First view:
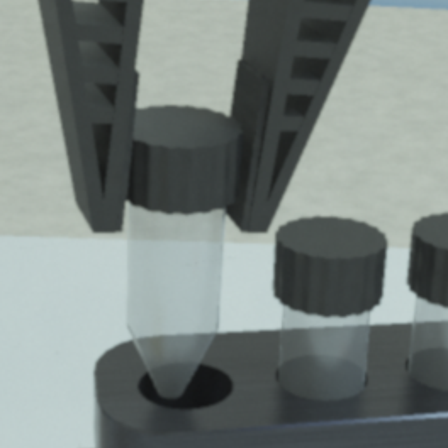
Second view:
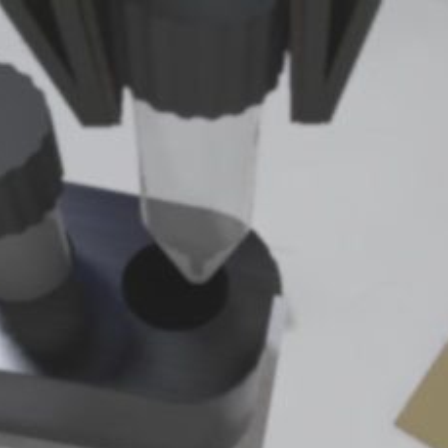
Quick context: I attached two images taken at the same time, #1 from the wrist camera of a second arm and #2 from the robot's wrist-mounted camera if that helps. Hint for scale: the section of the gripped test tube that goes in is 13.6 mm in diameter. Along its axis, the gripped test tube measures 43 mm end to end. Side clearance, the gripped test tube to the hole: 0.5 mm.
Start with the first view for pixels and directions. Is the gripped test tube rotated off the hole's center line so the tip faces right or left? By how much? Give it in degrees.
left, 1°
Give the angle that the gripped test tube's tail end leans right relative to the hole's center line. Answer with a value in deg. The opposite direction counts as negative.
1
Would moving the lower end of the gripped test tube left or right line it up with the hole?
right
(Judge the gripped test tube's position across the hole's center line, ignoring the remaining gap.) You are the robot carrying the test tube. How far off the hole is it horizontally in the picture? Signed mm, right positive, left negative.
-2 mm
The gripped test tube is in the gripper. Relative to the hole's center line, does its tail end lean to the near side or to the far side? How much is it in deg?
near side, 3°
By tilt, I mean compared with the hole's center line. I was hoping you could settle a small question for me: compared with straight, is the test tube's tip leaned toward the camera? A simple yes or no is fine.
No
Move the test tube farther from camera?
Yes
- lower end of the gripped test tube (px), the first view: [170, 392]
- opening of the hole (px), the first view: [185, 385]
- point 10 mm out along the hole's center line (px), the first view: [186, 327]
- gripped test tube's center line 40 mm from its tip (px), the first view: [179, 146]
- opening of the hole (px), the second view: [175, 284]
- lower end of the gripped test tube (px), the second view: [197, 272]
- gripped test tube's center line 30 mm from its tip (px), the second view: [197, 87]
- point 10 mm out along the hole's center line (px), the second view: [173, 238]
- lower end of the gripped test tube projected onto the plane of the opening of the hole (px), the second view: [197, 273]
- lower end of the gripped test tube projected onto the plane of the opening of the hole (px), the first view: [170, 393]
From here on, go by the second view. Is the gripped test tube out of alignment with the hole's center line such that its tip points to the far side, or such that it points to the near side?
near side
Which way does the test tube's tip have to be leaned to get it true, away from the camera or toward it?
Away
